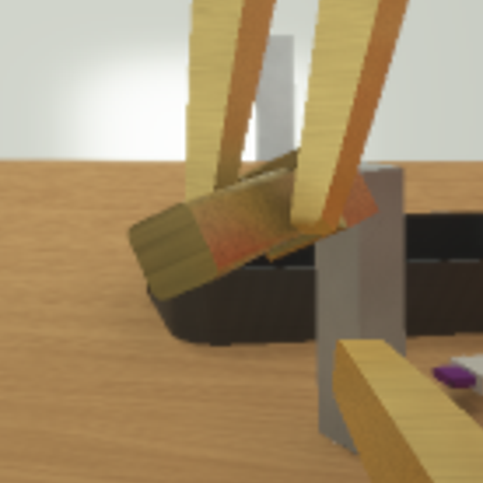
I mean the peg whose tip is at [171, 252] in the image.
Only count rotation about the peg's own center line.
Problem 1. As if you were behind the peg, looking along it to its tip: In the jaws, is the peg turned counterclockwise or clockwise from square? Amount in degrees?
Clockwise, 27°
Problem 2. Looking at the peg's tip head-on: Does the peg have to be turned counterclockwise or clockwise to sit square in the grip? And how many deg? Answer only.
Clockwise, 27°
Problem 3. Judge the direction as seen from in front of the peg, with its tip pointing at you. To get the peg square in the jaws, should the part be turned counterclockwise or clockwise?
Clockwise
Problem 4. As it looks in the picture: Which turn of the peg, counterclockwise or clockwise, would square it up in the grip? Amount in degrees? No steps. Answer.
Clockwise, 27°
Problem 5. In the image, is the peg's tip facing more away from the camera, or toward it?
Toward
